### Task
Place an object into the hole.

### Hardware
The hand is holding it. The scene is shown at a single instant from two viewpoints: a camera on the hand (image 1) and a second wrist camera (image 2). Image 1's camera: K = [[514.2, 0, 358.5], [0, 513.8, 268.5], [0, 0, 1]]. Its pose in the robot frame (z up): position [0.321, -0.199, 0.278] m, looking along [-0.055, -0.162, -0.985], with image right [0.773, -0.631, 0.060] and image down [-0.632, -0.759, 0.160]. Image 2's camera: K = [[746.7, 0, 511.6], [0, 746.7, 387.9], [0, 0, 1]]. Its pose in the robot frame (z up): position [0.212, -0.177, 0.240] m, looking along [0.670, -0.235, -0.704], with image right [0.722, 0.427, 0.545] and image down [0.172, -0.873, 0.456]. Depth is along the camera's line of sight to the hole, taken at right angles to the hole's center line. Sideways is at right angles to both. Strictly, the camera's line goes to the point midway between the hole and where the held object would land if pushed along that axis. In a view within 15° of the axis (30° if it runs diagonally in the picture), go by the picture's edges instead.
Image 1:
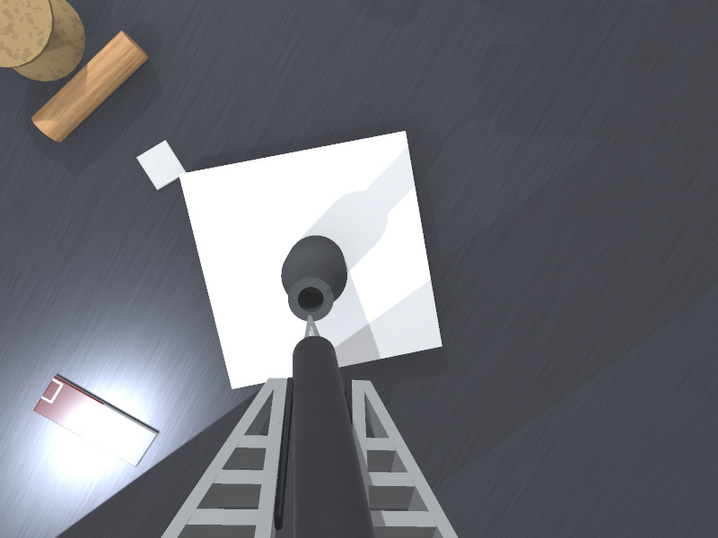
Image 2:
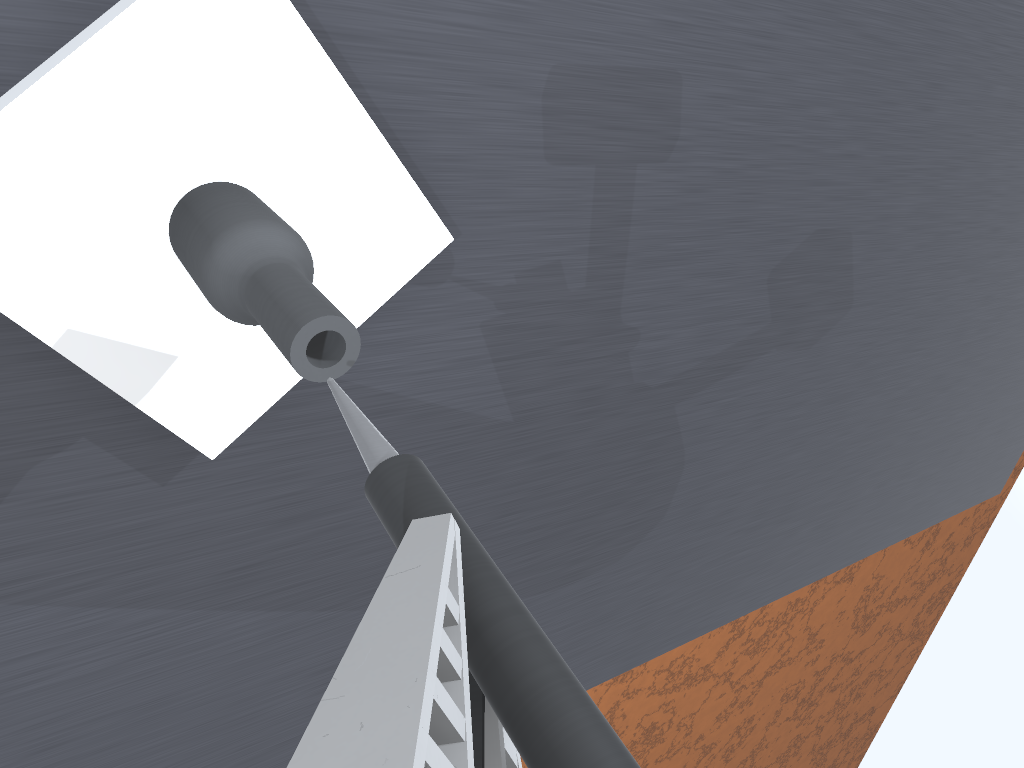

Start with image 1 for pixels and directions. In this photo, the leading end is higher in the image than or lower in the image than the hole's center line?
lower
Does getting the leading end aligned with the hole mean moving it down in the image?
no
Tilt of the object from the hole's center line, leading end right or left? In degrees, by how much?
left, 4 degrees
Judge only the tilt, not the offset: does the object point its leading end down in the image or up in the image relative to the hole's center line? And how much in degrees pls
up, 4 degrees
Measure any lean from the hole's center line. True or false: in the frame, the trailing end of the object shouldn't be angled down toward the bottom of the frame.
True
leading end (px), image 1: [309, 317]
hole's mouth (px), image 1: [310, 299]
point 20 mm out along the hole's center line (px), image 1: [308, 313]
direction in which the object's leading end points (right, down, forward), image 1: [-0.13, -0.22, 0.97]
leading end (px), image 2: [329, 380]
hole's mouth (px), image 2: [326, 349]
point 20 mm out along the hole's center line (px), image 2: [363, 391]
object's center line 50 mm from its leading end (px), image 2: [435, 542]
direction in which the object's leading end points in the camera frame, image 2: [-0.51, -0.54, 0.67]
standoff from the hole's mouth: 10.5 mm
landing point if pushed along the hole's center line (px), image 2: [312, 358]
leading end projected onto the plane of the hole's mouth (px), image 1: [310, 309]
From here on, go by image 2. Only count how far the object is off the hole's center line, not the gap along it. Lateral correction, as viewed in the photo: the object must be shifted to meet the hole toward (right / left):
Right
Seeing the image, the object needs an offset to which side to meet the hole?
The right
